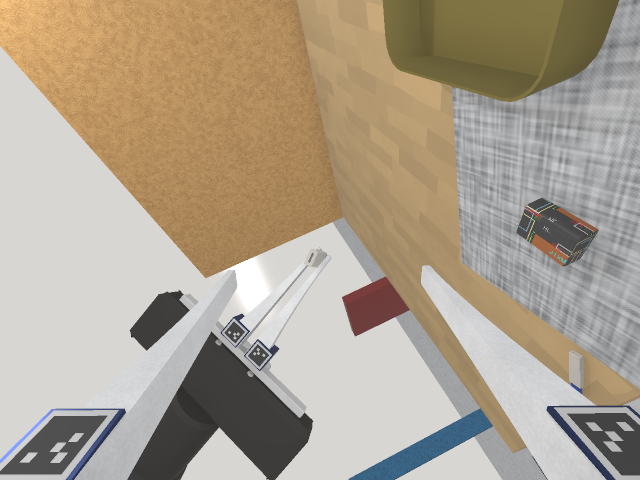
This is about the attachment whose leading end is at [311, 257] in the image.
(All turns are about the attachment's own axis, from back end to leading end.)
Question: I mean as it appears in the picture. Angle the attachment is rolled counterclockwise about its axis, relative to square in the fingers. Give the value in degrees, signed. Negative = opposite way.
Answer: +15
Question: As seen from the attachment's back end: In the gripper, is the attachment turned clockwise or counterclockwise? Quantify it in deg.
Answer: 15° clockwise
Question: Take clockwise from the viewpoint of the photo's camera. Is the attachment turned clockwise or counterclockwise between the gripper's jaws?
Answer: Counterclockwise
